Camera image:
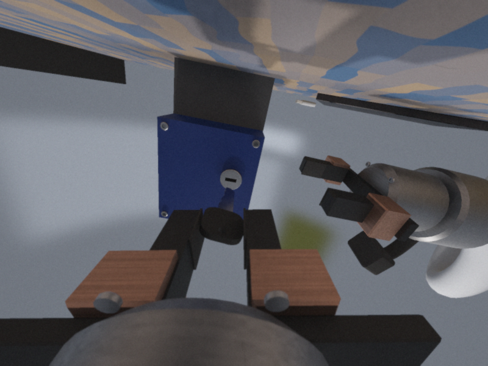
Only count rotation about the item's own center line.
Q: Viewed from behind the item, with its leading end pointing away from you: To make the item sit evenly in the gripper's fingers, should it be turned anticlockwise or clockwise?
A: Anticlockwise

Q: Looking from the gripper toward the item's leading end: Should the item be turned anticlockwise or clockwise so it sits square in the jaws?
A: Anticlockwise

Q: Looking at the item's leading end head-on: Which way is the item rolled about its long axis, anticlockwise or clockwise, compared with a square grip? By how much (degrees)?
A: Anticlockwise, 20°

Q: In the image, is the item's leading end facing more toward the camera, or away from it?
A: Away
